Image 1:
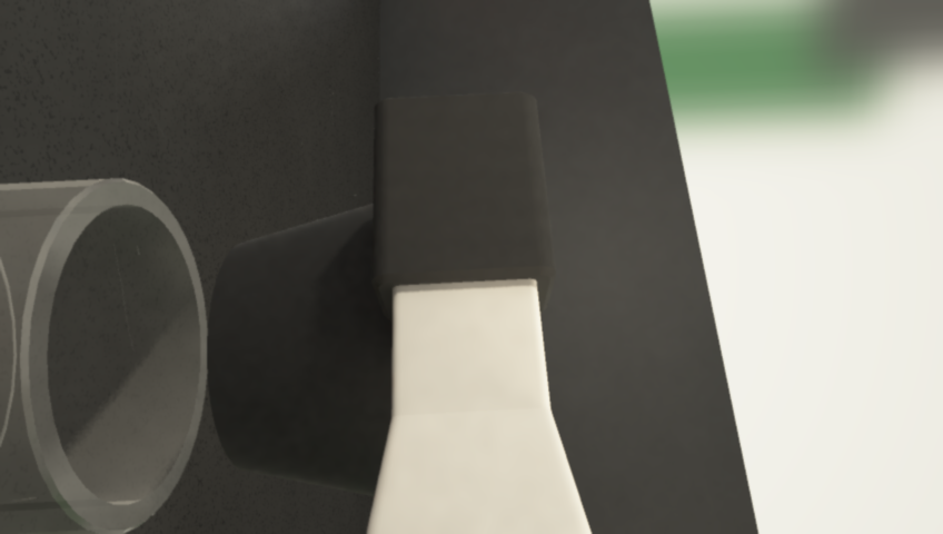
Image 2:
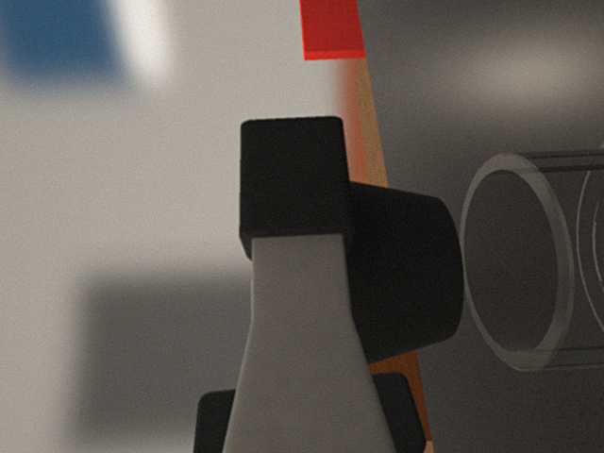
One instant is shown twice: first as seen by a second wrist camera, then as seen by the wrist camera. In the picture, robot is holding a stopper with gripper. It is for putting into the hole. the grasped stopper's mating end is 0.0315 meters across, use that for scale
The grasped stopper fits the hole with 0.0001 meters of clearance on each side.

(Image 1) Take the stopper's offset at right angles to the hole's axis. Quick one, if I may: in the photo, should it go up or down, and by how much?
Up, 1.0 mm
